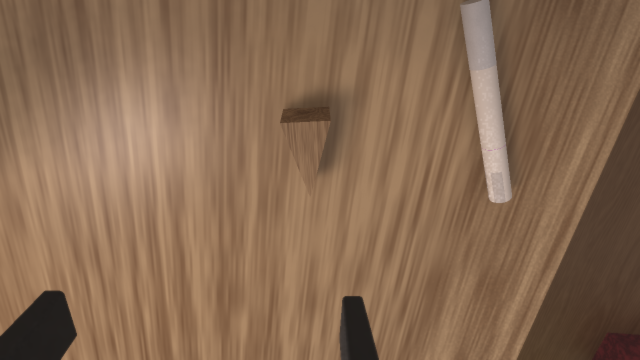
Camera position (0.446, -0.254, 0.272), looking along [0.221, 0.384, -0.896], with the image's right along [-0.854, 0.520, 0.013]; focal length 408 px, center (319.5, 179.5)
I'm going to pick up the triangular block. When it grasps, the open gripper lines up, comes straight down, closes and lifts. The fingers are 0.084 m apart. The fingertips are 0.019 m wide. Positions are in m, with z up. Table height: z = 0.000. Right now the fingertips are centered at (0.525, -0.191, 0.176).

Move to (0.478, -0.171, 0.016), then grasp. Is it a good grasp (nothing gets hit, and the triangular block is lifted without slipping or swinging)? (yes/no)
yes
